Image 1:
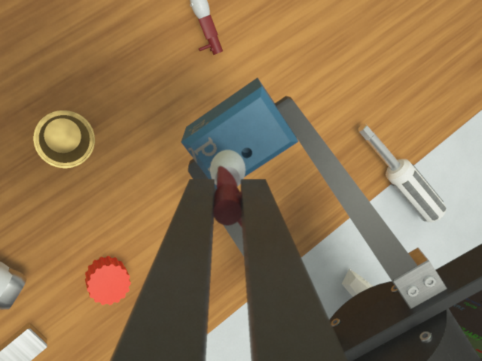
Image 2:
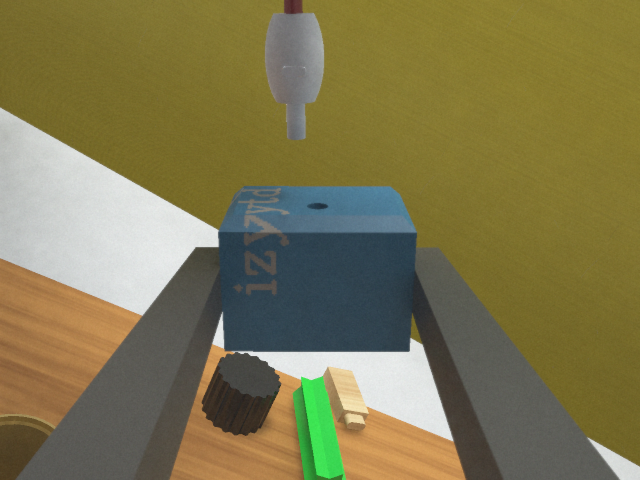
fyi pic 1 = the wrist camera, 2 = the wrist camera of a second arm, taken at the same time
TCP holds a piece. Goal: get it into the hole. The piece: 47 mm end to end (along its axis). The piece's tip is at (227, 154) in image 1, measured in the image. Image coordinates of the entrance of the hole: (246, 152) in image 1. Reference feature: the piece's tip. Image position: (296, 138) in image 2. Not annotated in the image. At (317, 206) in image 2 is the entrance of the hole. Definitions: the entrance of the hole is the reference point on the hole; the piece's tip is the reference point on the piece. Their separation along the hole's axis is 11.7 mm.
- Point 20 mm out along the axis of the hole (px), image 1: (249, 170)
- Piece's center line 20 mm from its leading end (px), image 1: (227, 175)
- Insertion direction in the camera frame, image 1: [-0.03, -0.34, 0.94]
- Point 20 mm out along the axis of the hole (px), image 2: (318, 98)
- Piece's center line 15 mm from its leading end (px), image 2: (294, 56)
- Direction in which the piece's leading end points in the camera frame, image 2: [0.01, 0.93, 0.36]
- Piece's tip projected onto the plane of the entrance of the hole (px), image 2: (296, 196)
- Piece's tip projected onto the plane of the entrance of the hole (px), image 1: (227, 145)
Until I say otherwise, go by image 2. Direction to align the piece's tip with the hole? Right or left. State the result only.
Right
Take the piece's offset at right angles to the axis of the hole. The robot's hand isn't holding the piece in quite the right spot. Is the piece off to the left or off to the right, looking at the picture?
It's off to the left.
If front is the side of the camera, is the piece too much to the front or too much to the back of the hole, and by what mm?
Too much to the back, 6.2 mm.
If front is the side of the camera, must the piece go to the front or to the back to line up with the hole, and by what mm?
To the front, 6.2 mm.
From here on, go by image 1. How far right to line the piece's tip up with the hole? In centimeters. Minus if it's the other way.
0.67
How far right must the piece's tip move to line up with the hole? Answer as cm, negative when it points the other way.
0.67
